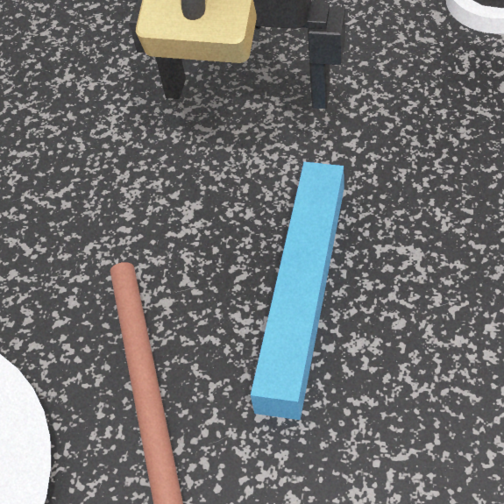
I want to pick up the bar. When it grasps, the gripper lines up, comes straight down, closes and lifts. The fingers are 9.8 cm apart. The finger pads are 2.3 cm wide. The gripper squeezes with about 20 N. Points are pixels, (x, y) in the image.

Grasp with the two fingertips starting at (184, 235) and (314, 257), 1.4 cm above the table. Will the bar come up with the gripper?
No.
